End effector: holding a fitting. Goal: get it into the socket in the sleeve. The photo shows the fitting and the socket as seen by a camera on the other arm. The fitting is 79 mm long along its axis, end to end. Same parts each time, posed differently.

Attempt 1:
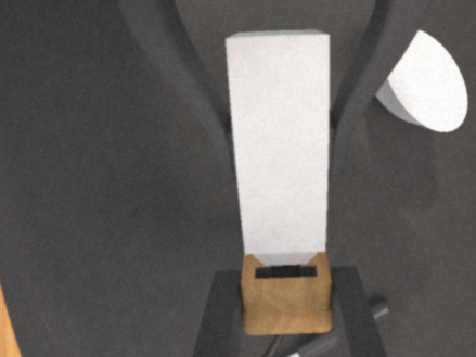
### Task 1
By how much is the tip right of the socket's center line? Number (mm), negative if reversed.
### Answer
0.0

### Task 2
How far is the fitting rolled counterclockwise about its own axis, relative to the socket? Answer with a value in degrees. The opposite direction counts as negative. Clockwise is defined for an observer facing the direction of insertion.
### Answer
0

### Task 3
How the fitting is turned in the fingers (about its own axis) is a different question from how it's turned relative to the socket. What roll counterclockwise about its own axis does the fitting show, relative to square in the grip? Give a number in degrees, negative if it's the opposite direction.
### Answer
0

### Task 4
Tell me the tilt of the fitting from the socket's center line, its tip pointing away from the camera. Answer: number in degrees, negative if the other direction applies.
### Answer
0

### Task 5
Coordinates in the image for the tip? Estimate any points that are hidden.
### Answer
(285, 253)

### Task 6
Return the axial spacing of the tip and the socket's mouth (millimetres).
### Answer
2.8 mm

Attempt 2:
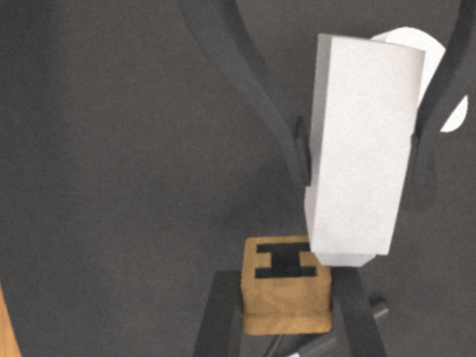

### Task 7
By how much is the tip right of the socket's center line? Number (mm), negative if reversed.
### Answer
20.5

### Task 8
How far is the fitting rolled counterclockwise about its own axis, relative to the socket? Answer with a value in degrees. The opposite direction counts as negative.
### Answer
1

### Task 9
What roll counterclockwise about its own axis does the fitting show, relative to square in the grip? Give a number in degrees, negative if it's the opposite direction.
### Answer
11

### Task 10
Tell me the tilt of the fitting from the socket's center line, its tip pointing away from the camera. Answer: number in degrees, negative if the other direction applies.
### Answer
-2

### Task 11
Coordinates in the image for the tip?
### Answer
(338, 254)

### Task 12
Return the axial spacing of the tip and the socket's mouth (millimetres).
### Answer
0.9 mm

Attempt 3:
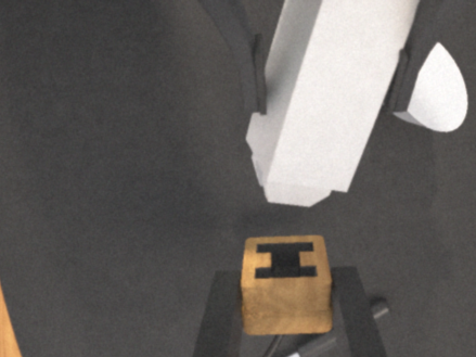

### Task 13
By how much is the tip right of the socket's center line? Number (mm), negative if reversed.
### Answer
0.1

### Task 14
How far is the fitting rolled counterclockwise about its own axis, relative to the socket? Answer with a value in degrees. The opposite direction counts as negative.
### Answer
15

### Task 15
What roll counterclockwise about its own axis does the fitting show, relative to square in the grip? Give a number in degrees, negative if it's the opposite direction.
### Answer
15

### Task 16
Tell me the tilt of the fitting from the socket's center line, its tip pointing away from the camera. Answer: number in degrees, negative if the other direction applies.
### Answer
0

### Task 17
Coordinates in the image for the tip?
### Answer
(283, 193)

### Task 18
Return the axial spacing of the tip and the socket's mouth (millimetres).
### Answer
28.0 mm

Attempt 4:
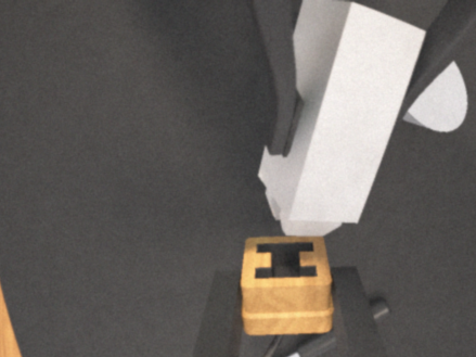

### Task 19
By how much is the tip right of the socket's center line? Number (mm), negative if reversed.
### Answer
4.8

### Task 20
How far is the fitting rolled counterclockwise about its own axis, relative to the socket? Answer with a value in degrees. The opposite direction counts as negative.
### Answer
19

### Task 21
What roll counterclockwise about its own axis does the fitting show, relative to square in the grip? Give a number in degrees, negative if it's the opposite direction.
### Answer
0

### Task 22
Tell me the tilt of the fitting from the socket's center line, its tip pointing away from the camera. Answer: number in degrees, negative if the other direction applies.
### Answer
-2

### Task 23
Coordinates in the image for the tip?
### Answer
(297, 225)

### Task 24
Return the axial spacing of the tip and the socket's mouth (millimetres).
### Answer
12.5 mm

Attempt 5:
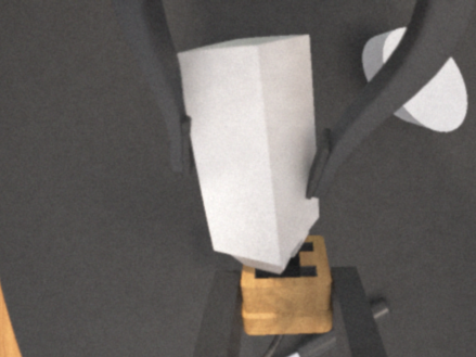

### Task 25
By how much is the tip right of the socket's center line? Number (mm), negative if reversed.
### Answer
-5.2

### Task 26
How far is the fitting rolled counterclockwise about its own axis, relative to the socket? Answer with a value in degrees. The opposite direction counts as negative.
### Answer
-27

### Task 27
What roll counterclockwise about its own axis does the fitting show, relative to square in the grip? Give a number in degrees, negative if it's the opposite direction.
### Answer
-24

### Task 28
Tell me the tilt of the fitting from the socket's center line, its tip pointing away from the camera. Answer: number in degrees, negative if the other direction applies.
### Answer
0

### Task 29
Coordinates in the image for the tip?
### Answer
(271, 258)

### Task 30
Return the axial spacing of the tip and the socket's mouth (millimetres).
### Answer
0.7 mm

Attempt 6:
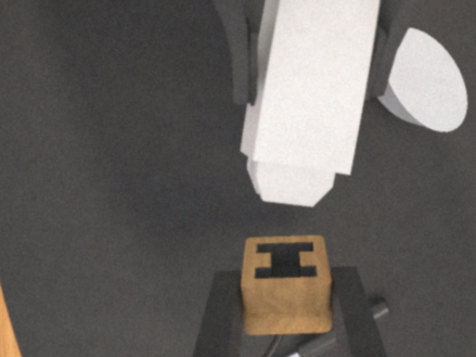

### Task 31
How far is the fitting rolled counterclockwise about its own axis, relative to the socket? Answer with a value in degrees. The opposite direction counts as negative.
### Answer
10

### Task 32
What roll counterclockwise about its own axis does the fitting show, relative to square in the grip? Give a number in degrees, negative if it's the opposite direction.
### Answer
2

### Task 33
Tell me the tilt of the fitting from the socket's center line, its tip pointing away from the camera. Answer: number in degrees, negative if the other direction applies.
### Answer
-17

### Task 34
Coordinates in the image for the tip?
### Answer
(283, 198)

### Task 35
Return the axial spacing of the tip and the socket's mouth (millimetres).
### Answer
33.5 mm

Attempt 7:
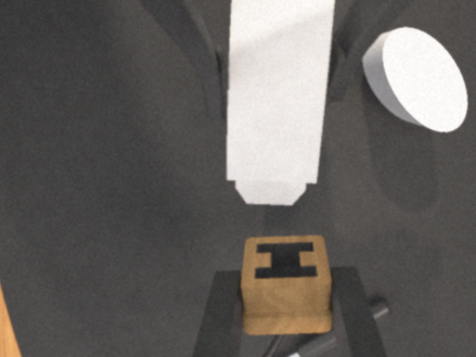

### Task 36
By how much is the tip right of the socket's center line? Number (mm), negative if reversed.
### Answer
-4.8

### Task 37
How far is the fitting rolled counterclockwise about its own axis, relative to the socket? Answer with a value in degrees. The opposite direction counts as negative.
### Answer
2

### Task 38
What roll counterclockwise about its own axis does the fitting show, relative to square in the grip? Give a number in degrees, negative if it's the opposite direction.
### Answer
-12

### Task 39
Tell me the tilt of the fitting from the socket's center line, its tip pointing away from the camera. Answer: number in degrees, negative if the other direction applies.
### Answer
-3

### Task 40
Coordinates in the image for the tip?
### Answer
(269, 195)

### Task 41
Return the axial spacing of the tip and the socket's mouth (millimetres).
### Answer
27.5 mm

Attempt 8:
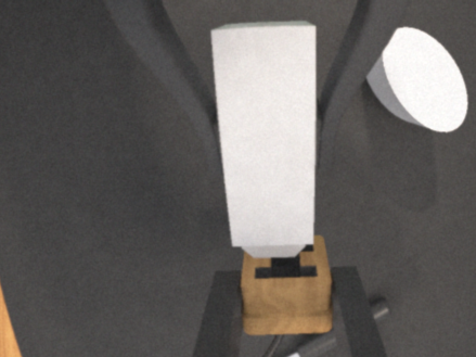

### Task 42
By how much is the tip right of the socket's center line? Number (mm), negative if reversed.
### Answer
-4.0

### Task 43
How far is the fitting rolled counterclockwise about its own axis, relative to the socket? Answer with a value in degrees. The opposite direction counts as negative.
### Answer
0

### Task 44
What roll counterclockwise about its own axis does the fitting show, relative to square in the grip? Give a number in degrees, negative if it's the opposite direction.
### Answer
0

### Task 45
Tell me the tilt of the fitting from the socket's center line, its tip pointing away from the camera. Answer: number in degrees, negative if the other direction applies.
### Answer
1

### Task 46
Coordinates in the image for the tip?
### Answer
(274, 245)

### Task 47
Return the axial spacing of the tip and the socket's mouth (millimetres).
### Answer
5.7 mm
